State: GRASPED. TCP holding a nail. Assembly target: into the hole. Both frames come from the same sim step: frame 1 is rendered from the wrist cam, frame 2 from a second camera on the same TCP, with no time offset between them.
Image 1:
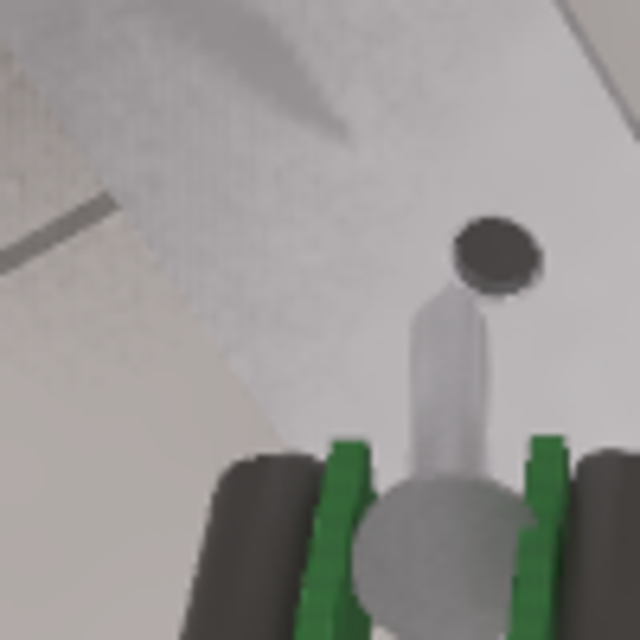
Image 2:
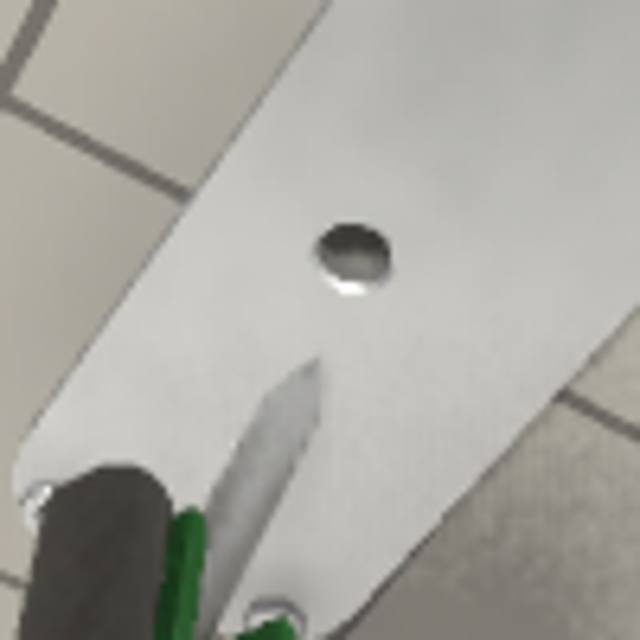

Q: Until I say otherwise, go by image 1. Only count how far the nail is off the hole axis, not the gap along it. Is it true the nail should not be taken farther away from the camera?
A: No
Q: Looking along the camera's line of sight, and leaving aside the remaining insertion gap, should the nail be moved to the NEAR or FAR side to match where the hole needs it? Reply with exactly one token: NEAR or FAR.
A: FAR
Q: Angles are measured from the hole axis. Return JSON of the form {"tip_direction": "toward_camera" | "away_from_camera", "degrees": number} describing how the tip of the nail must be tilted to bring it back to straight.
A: {"tip_direction": "toward_camera", "degrees": 6}
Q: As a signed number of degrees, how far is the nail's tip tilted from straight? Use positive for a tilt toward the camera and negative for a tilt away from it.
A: -6°
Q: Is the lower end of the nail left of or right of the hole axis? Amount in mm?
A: Left, 2.4 mm
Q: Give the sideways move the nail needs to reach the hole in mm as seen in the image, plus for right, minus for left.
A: +2.4 mm
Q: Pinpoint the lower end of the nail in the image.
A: (449, 287)
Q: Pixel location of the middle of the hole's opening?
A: (493, 260)
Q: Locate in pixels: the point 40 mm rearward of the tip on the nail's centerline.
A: (450, 562)
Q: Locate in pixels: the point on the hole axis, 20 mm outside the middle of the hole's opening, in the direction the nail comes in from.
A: (457, 398)
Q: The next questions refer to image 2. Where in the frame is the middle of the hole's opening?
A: (353, 258)
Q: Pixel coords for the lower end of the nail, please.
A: (318, 358)
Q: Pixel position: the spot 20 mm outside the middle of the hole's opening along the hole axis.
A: (314, 417)
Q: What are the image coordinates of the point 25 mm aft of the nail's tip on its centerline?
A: (218, 549)
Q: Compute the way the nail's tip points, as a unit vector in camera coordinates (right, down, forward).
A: [0.24, -0.65, 0.72]
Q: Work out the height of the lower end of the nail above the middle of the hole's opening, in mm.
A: 9.6 mm
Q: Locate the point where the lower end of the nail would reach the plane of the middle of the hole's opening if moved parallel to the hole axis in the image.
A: (337, 284)
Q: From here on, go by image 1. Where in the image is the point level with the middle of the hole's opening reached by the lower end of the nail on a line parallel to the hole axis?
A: (467, 225)
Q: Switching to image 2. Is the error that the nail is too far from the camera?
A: Yes
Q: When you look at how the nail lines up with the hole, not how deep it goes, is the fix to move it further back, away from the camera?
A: No
